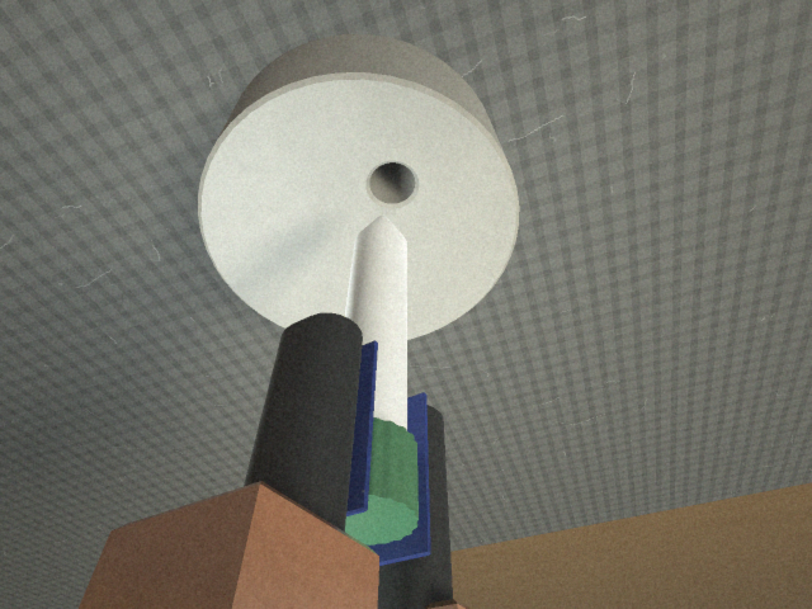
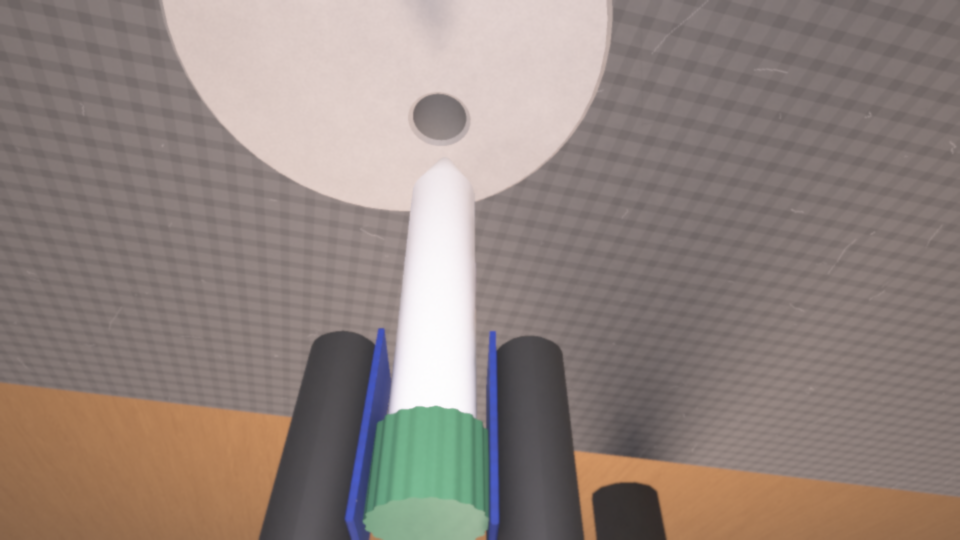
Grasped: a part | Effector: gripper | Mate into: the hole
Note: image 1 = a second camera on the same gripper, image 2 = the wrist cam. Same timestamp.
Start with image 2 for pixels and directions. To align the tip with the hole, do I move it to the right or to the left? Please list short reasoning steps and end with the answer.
Tip at [445, 163], hole at [439, 120]
Gap along the axis ≈ 21.9 mm
Pushed straight in, it lands at [449, 112]
Its miss has a component of 9.1 px to the right
Scale that way ≈ 3.75 px/mm
Offset = 9.1 / 3.75 = 2.4 mm
Answer: Left
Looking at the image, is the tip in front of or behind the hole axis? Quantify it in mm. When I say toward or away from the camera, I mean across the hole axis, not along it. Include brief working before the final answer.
Image 2: tip at [445, 163], hole at [439, 120]
Image 1: tip at [382, 220], hole at [392, 185]
Let g be the gap along the axis, d the offset away from image 2's camera, and s the offset to the right in image 2
s ≈ 2.4 mm
In image 2 it looks 9.8 mm out along the axis: 0.55 g + 0.83 d - 0.01 s = 9.8
In image 1 it looks 9.5 mm out along the axis: 0.48 g - 0.35 d - 0.8 s = 9.5
Solving: g = 21.9 mm, d = -2.6 mm
Answer: In front, 2.6 mm
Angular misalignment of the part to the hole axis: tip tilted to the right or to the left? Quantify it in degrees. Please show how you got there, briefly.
Tip at [445, 163]
50 mm back along its center line: [437, 323]
If it were straight, that would be at [431, 330]
The difference has a component of 4.8 px to the right
At about 5.51 px/mm, that's 4.8 / 5.51 = 0.9 mm
Its tail end leans asin(0.9 / 50) = 1° that way, so its tip points to the left
Answer: Left, 1°
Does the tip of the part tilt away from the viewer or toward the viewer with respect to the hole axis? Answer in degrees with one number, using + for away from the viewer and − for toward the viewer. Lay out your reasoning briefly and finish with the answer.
If it were straight, the part would be seen about 37° from end-on
It's seen about 35° from end-on
Its tail end leans 37 - 35 = 2° toward the viewer, so its tip points away from the viewer
Answer: 2
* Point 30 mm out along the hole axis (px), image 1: [395, 240]
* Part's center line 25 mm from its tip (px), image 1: [378, 276]
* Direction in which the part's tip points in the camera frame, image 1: [0.00, -0.67, 0.74]
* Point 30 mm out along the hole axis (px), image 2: [432, 192]
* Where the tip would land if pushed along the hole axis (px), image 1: [381, 182]
